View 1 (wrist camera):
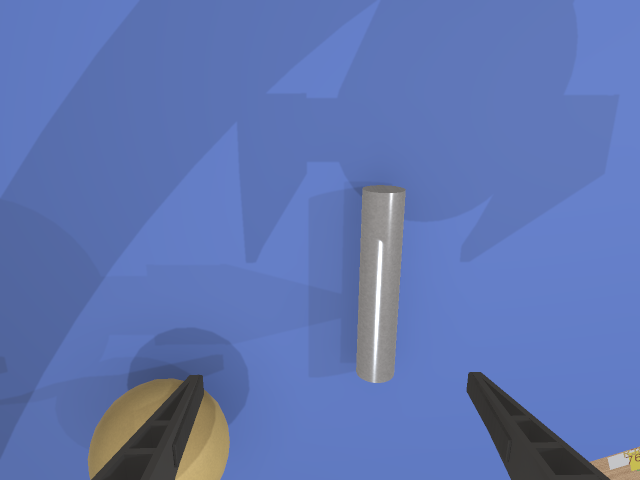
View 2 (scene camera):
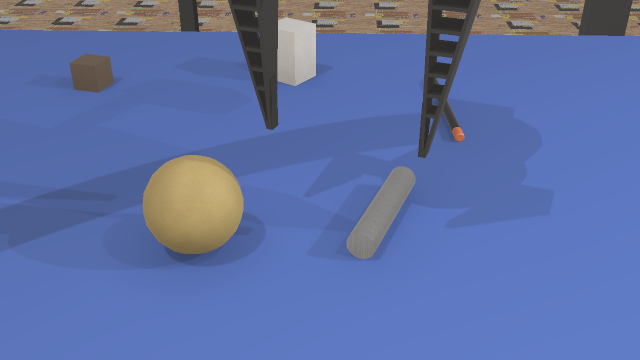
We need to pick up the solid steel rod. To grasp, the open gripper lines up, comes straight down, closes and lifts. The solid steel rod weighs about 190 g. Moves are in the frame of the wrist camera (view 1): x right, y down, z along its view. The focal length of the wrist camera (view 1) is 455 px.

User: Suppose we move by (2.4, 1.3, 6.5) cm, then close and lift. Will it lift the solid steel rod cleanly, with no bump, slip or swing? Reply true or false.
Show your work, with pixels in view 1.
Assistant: Open fingertips: (284, 368) and (473, 366)
Their height above the table: 0.6 cm
Way in: clear.
The fingers overlap it by 1.3 cm from their tips.
Width at the pads: 1.7 cm
Once gripped, the pads press on it head-on.
Weight: about 190 g
Center of mass: (379, 286), 4.5 cm horizontally from the middle of where it's gripped
The pads can hold that.
Answer: true
